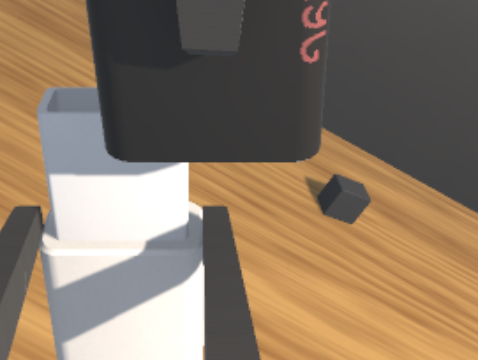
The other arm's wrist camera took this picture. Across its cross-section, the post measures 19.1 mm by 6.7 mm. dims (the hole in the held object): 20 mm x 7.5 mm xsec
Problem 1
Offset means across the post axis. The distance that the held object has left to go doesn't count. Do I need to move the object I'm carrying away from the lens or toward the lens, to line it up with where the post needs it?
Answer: I need to move it away from the lens.
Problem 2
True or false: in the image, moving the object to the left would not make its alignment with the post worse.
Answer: True
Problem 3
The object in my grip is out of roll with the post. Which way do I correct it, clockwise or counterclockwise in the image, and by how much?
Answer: Counterclockwise, by 3.2°.
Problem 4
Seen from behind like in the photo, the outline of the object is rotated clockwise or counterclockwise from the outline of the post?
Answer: clockwise
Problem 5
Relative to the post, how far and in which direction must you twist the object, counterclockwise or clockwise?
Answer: Twist it 3.2° counterclockwise.
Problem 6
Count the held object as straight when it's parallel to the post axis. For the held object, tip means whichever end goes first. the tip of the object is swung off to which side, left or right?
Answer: right
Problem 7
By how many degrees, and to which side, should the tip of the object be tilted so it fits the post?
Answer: 2.3° to the left
